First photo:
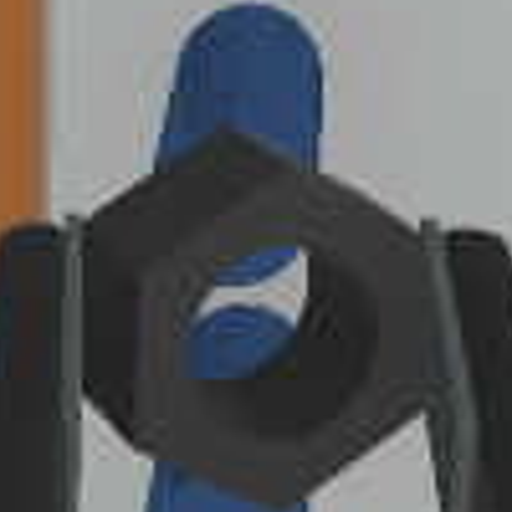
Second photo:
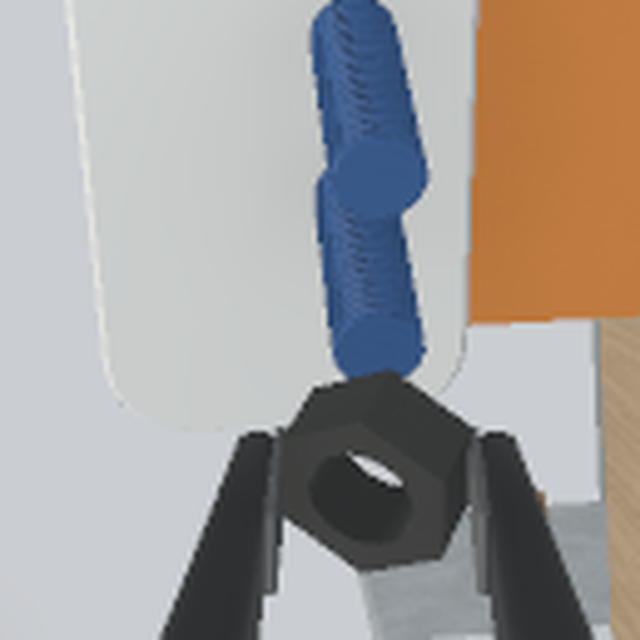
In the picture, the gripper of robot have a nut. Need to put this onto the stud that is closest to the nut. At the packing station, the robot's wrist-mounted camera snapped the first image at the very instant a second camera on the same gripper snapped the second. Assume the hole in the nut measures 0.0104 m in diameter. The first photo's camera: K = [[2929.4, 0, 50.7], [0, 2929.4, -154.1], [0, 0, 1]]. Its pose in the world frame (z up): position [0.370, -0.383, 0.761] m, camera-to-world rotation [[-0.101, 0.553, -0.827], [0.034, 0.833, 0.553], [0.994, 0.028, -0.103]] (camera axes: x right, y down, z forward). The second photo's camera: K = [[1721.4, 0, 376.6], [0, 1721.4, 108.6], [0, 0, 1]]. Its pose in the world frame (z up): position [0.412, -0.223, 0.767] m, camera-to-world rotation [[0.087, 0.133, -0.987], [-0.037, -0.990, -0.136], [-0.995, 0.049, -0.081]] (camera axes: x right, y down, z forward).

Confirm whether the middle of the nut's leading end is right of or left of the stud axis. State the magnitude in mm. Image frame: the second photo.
0.0 mm
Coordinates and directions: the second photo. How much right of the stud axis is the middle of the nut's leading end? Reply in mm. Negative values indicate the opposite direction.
0.0
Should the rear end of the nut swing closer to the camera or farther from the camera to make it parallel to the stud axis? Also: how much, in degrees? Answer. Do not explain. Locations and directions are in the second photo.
4° farther
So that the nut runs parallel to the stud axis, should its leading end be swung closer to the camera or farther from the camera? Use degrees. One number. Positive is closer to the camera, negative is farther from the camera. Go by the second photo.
4
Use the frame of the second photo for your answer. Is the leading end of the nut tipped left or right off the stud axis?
Right
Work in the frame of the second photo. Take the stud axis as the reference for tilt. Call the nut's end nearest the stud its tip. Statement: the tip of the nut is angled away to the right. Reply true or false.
true
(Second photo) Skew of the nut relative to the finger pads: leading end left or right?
Right
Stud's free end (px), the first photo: [230, 209]
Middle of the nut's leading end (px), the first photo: [218, 288]
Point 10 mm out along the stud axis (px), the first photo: [221, 265]
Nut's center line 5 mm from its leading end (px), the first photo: [257, 320]
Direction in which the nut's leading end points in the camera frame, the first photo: [-0.34, -0.19, 0.92]
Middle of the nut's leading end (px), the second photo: [392, 442]
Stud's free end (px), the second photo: [379, 351]
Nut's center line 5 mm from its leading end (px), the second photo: [374, 475]
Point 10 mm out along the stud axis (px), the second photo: [388, 415]
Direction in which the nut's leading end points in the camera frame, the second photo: [0.35, -0.47, 0.81]
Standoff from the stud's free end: 13.9 mm
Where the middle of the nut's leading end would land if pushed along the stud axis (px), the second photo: [378, 352]
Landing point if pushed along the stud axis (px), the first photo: [230, 208]
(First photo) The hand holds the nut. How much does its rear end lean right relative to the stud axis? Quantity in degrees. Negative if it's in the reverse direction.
26
